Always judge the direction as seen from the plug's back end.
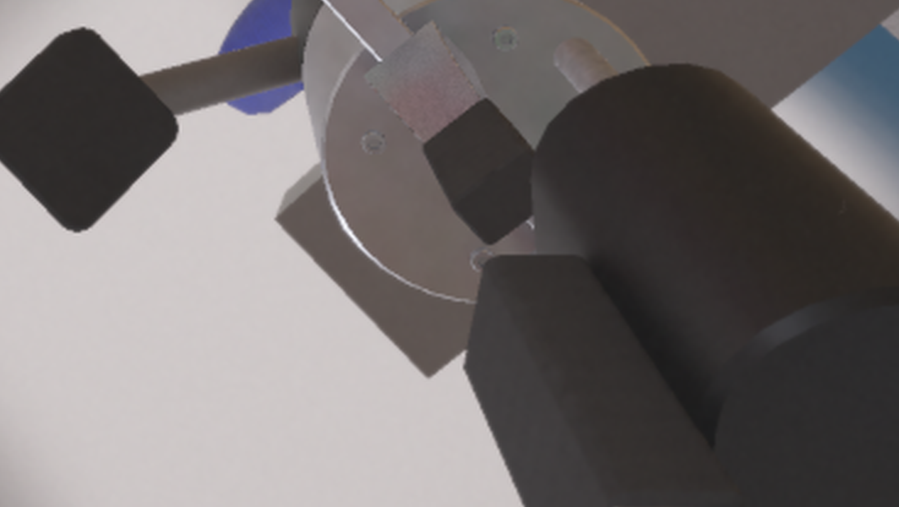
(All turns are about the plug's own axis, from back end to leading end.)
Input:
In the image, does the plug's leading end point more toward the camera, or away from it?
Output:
Away
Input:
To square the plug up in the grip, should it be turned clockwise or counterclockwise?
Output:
Clockwise
